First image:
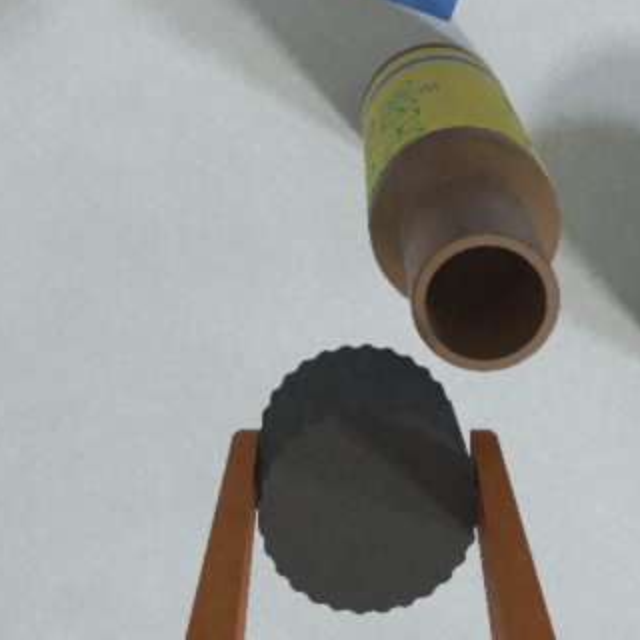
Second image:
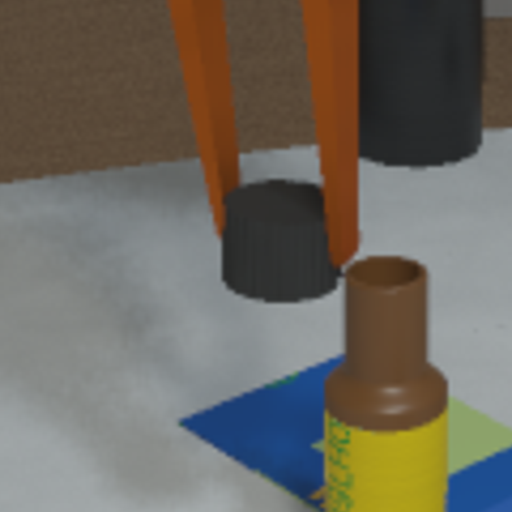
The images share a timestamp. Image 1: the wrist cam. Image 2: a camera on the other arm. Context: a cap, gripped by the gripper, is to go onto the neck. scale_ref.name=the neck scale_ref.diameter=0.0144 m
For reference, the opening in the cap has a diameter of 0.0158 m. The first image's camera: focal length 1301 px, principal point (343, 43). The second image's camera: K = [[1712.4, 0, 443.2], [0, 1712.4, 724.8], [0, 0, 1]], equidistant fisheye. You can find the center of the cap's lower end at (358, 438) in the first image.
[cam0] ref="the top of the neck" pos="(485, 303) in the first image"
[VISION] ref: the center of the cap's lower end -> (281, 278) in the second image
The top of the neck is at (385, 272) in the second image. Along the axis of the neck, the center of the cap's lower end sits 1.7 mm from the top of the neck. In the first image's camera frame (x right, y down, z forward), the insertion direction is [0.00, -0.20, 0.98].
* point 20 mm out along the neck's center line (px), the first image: (512, 401)
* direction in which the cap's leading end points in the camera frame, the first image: [-0.06, -0.17, 0.98]
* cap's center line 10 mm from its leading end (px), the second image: (283, 222)
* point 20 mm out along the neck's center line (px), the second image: (385, 161)
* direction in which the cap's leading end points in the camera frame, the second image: [-0.08, 0.77, 0.64]
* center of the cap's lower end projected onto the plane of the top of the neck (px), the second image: (281, 287)
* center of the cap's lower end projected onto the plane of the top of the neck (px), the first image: (358, 430)

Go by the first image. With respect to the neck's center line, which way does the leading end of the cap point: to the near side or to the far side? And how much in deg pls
far side, 1°

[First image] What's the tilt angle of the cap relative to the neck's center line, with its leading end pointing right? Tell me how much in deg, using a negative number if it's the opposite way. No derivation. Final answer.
-4

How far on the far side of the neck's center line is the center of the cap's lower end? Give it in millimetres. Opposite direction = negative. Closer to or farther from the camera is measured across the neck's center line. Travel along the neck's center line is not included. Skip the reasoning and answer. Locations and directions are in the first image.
11.5

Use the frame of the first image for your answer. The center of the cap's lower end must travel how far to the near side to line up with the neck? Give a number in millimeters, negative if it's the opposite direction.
11.5

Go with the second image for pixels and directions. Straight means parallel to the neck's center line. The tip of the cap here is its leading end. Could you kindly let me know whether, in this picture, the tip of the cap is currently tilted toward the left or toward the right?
The tip is tilted toward the left.
